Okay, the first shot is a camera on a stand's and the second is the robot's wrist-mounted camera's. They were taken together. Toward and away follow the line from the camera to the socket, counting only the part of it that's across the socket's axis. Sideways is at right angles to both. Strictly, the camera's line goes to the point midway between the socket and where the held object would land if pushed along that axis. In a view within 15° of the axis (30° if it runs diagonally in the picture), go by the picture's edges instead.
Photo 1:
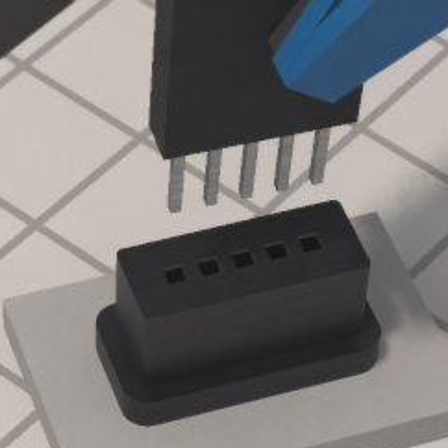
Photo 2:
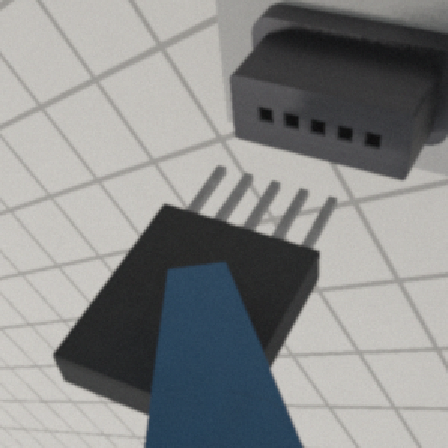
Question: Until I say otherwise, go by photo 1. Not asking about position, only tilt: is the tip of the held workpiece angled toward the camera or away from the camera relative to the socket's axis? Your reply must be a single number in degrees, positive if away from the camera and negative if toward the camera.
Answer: +2

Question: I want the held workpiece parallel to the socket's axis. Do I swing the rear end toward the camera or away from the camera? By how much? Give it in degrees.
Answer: 2 deg away

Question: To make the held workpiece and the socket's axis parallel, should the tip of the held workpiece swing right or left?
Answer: Right

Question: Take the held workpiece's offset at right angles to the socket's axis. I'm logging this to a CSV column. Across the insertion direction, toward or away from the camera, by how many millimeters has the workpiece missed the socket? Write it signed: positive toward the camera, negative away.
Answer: 1

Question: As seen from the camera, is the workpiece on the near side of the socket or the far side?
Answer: near
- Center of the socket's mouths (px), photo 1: [243, 258]
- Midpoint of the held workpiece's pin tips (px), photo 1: [245, 194]
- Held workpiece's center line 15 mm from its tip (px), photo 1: [258, 79]
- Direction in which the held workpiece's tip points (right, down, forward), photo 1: [-0.05, 0.55, 0.83]
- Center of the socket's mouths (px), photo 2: [317, 127]
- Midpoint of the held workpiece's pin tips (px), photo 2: [276, 184]
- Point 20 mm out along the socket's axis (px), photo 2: [243, 234]
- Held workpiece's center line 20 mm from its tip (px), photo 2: [195, 310]
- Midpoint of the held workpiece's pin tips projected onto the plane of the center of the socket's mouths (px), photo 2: [311, 133]
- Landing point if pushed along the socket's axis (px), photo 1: [240, 267]
